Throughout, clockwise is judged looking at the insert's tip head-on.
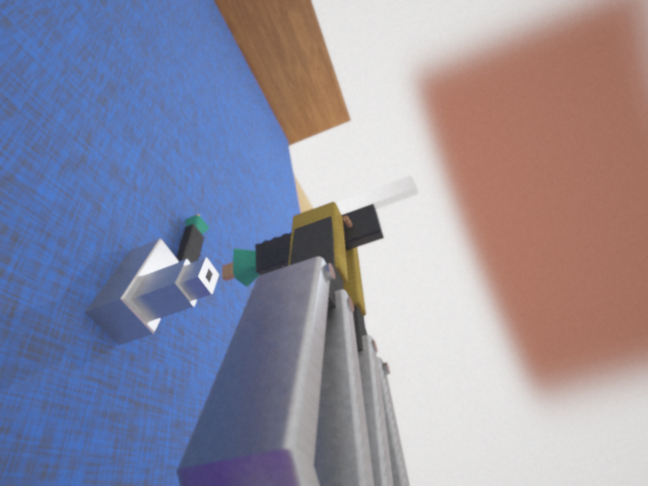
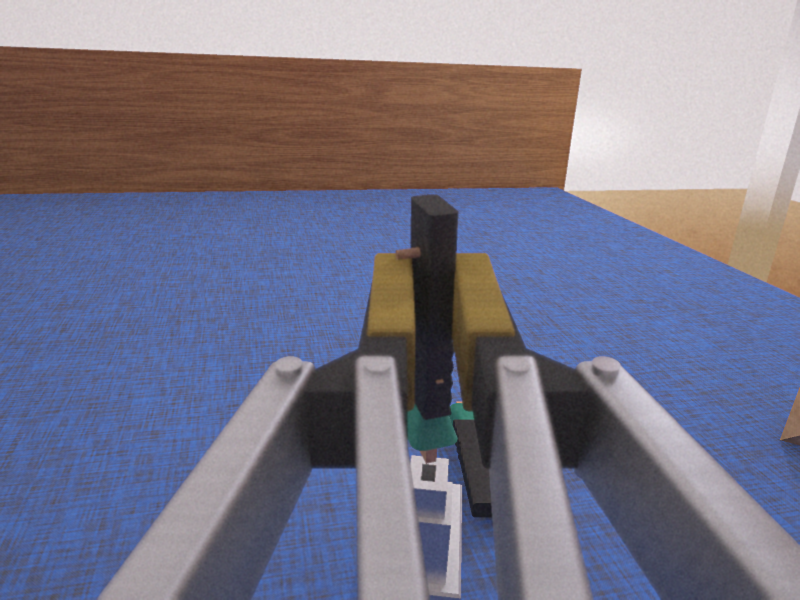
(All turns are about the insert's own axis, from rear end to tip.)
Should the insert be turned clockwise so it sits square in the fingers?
No
